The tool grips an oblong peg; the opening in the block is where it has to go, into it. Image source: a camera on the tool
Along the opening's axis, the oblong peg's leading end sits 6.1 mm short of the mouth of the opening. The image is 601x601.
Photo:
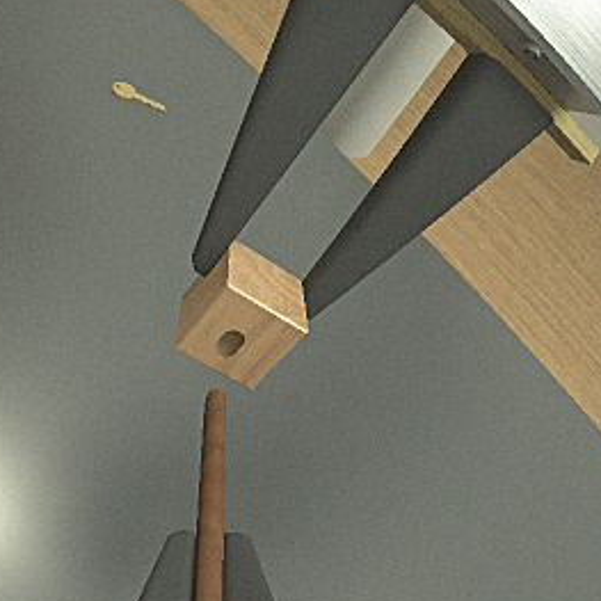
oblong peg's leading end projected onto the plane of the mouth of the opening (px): [216, 384]
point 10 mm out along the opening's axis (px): [228, 371]
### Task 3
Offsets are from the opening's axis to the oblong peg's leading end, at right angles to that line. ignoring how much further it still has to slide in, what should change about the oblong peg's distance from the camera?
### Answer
make it closer
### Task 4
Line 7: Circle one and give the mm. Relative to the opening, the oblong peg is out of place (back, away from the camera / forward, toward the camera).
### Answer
Back, away from the camera, 13 mm
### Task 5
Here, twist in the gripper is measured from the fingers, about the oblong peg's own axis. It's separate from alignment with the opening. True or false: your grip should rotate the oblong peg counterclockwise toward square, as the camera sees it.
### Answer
True
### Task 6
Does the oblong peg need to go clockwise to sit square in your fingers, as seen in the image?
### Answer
No
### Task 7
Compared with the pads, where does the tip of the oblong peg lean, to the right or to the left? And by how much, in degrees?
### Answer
1° left
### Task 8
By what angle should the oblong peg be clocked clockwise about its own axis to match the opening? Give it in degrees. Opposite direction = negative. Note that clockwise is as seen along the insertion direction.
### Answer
22
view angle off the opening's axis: 38°
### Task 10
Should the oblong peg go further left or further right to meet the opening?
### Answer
right
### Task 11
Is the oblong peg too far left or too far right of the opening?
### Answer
left
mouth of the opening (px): [229, 344]
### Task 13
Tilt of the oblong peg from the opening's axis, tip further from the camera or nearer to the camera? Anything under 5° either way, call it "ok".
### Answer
ok
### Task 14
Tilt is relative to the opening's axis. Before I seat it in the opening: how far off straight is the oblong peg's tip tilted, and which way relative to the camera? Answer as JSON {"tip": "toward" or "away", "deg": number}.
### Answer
{"tip": "away", "deg": 3}
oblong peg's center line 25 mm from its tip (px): [211, 477]
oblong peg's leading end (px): [215, 401]
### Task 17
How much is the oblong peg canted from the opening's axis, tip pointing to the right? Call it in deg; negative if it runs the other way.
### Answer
0
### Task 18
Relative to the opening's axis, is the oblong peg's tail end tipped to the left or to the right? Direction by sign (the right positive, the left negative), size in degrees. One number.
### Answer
0
